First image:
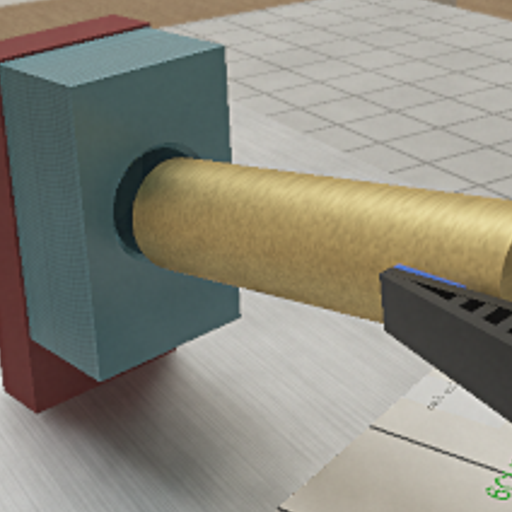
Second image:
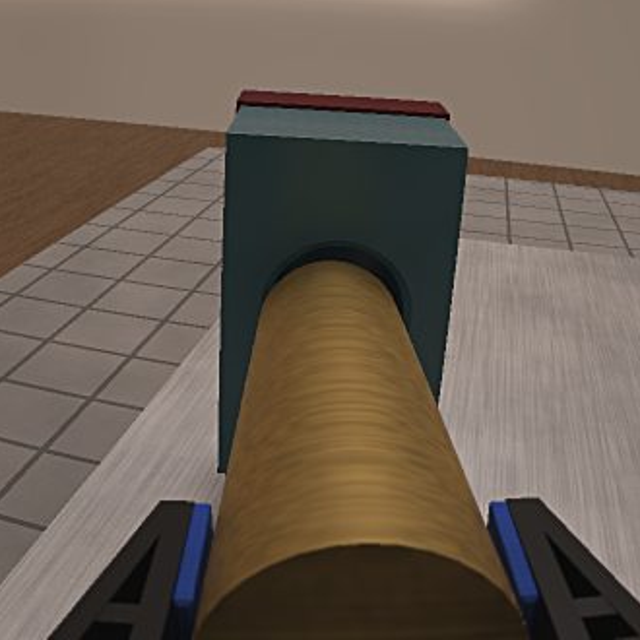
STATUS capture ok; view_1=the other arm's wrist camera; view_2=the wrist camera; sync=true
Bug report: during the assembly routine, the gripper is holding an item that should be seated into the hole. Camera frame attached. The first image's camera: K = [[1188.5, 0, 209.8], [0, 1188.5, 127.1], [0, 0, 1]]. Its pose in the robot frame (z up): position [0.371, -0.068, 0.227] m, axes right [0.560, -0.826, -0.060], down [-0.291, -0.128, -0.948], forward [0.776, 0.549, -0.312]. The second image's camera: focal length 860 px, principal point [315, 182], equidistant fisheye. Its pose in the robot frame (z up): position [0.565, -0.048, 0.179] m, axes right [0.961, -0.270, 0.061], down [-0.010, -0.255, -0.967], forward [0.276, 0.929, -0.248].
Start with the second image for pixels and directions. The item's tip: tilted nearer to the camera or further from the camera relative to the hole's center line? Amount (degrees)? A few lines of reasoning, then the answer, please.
Tip at [329, 329]
50 mm back along its center line: [336, 409]
If it were straight, that would be at [333, 447]
The difference has a component of 36.4 px nearer to the camera
At about 4.97 px/mm, that's 36.4 / 4.97 = 7.3 mm
Its rear end leans asin(7.3 / 50) = 8° that way, so its tip points further from the camera
=> Further, 8°

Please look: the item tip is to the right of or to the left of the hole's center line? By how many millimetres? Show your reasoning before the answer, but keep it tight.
Tip at [329, 329], hole at [335, 313]
Gap along the axis ≈ 9.6 mm
Pushed straight in, it lands at [328, 313]
Its miss has a component of 7.0 px to the left
Scale that way ≈ 4.24 px/mm
Offset = 7.0 / 4.24 = 1.7 mm
=> Left, 1.7 mm

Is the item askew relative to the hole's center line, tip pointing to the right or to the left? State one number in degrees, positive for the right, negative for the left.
-1
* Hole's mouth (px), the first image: [162, 203]
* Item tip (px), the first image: [178, 213]
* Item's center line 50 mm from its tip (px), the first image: [299, 236]
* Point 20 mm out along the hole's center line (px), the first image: [206, 221]
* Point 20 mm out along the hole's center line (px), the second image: [337, 349]
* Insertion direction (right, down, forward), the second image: [0.00, -0.25, 0.97]
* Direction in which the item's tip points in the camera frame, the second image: [-0.01, -0.10, 0.99]
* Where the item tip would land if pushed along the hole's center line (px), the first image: [158, 205]

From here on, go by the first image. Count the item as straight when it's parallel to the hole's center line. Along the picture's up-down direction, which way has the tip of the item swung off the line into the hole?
Downward

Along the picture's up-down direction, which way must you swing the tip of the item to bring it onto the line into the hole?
Upward

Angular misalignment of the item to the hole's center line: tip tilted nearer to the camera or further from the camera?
Further

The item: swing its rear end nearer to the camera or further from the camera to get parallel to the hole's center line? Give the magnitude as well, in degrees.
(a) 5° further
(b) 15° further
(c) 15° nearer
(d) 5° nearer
a
